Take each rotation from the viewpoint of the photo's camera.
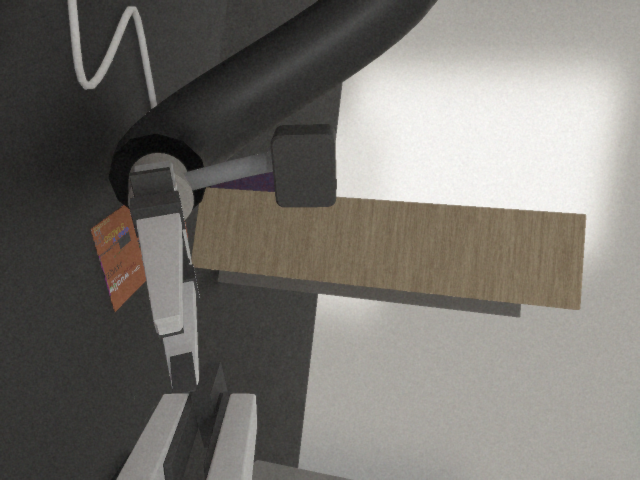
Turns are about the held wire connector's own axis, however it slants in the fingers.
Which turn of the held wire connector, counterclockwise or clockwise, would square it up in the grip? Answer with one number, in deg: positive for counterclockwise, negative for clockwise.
-7

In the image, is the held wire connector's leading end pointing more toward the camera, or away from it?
away

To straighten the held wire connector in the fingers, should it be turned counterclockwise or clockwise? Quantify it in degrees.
7° clockwise
